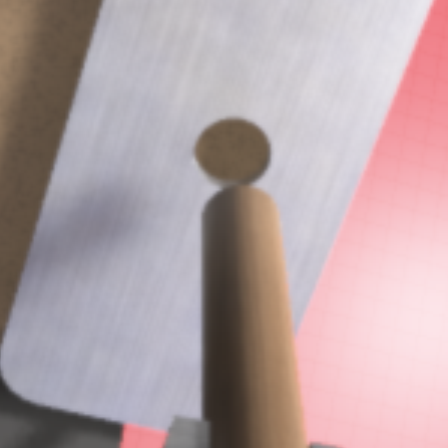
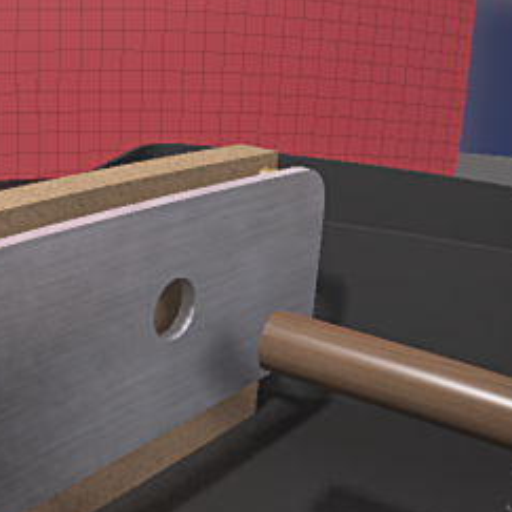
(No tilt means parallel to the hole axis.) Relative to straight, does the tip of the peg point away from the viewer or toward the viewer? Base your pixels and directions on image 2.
toward
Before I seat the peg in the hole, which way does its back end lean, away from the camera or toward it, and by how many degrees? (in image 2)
Away from the camera, by 5 degrees.
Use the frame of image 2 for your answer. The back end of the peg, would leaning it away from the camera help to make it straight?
No
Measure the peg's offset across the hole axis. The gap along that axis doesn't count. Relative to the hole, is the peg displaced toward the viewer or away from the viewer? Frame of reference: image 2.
Away from the viewer
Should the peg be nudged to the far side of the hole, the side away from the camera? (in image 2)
No
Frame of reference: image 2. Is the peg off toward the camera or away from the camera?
away from the camera
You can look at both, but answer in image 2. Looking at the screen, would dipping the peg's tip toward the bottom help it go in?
No
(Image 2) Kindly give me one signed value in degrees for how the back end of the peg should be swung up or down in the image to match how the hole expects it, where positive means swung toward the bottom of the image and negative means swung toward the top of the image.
+2°
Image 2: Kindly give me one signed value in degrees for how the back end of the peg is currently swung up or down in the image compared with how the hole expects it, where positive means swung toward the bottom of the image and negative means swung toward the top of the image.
-2°
